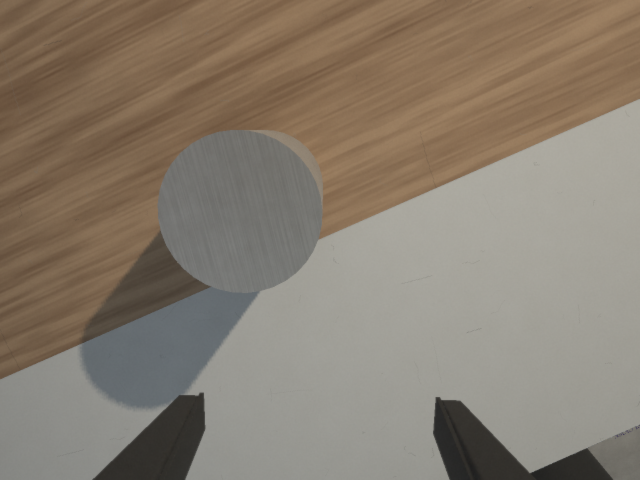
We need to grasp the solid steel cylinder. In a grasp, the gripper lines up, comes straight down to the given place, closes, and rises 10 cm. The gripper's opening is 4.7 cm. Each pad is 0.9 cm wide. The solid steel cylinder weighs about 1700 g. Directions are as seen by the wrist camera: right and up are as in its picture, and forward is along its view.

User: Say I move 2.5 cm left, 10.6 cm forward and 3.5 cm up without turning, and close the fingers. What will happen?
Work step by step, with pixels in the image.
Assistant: Open fingertips: [203, 240] and [316, 242]
Their height above the table: 5.3 cm
Way in: a finger hits the solid steel cylinder at [181, 247].
Answer: A finger hits the solid steel cylinder on the way in.

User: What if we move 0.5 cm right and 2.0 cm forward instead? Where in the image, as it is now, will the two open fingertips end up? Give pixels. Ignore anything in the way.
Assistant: [242, 382] and [433, 386]

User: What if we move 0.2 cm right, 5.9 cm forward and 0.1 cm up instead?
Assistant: [252, 345] and [397, 348]

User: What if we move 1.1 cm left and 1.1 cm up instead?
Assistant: [152, 355] and [381, 360]

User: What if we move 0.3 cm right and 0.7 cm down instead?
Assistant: [217, 446] and [446, 451]

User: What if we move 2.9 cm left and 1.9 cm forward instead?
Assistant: [103, 383] and [295, 387]

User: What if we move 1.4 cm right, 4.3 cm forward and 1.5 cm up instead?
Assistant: [286, 308] and [447, 311]

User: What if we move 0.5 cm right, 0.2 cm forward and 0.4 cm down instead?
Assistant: [231, 424] and [455, 428]
